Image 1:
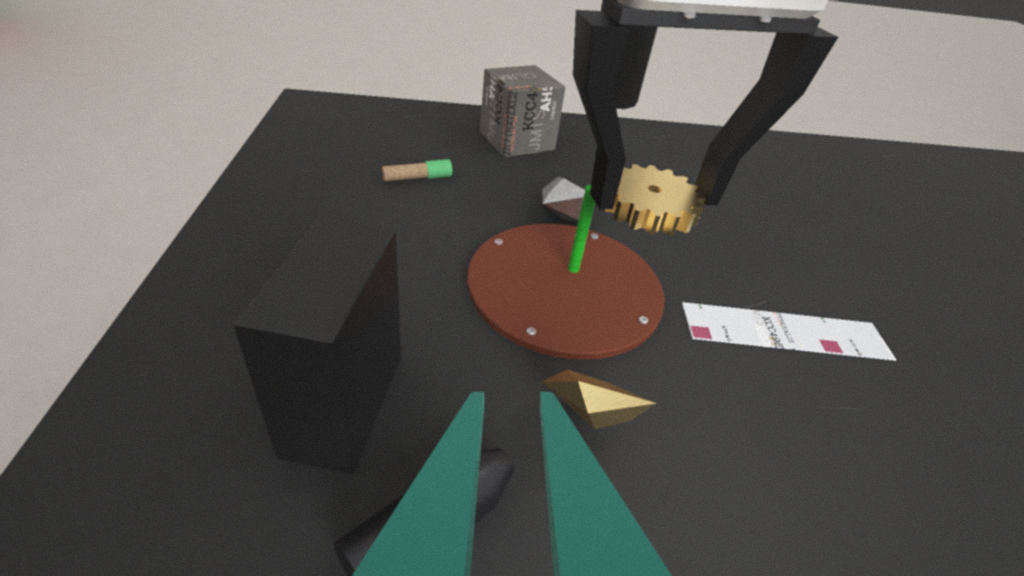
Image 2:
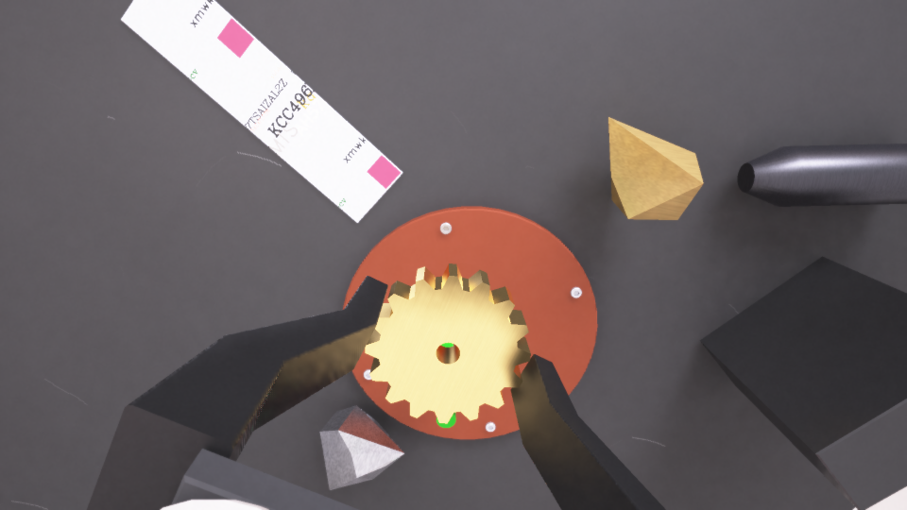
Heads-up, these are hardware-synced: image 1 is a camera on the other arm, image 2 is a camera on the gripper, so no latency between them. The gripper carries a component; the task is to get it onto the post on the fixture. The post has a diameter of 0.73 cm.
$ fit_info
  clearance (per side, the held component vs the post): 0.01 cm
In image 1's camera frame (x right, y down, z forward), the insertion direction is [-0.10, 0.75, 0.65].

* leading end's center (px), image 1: (648, 207)
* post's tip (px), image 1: (592, 188)
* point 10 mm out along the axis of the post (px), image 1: (595, 172)
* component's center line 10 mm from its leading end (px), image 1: (654, 190)
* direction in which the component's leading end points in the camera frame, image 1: [-0.10, 0.75, 0.65]
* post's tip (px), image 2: (446, 419)
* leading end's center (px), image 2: (447, 336)
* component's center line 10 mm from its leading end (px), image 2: (448, 351)
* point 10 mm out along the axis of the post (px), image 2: (446, 437)
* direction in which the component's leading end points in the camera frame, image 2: [-0.01, -0.31, 0.95]
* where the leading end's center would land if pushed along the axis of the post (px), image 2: (447, 324)
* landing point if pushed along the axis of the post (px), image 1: (644, 221)
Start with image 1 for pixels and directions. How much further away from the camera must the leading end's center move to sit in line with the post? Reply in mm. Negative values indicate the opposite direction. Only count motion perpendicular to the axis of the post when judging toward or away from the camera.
+22
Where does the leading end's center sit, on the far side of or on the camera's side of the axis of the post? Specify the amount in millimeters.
camera's side, 22 mm
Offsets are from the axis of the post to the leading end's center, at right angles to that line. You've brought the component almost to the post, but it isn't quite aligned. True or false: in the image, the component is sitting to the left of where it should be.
False
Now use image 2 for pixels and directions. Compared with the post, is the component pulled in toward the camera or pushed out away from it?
Pulled in
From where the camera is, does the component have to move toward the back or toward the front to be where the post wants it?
back
